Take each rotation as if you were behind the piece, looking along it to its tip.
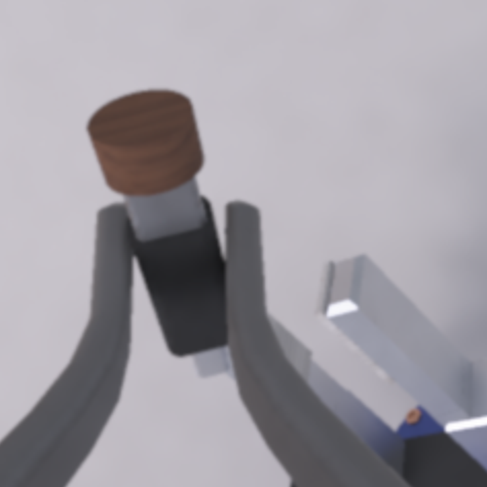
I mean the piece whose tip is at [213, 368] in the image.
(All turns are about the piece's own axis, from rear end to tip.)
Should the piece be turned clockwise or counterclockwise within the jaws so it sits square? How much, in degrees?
clockwise, 10 deg
